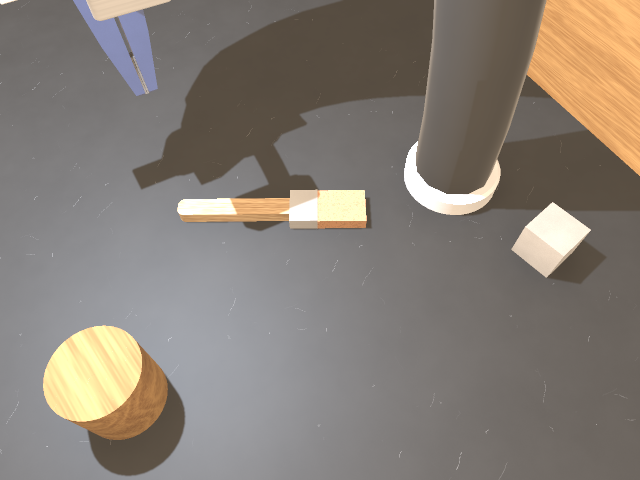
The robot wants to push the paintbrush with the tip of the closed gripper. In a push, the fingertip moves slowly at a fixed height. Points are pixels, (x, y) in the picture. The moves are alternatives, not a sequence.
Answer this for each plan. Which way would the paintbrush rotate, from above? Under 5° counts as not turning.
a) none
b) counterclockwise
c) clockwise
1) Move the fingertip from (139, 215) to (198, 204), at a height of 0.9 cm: a
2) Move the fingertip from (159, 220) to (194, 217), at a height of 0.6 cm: a
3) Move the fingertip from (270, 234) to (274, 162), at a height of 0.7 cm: c
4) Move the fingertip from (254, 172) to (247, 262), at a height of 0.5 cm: b
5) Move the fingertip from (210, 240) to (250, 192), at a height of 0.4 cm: c
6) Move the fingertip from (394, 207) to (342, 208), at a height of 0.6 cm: a
